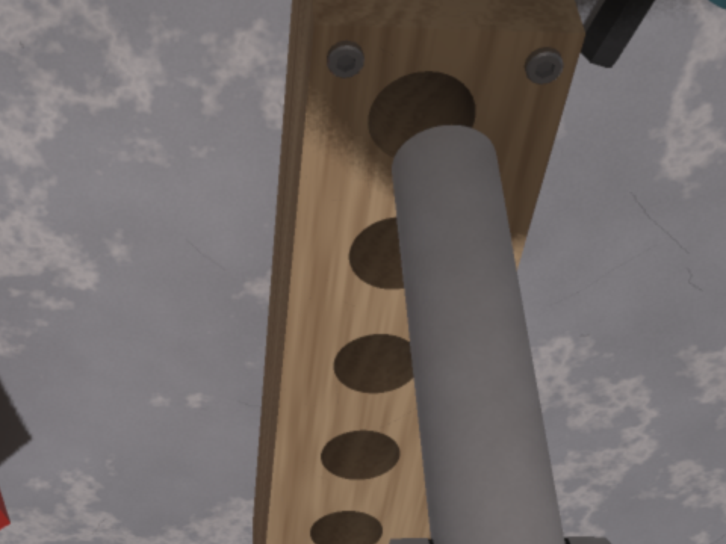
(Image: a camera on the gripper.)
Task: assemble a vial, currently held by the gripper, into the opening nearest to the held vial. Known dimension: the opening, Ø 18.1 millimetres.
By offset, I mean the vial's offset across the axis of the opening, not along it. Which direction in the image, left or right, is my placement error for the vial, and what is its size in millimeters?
Right, 2.4 mm

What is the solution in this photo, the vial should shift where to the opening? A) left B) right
A

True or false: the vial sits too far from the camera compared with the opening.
True

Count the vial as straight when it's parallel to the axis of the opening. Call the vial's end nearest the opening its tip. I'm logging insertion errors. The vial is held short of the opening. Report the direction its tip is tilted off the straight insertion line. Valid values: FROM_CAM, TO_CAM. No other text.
TO_CAM

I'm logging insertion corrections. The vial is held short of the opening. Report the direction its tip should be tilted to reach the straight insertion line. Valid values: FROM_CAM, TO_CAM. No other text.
FROM_CAM
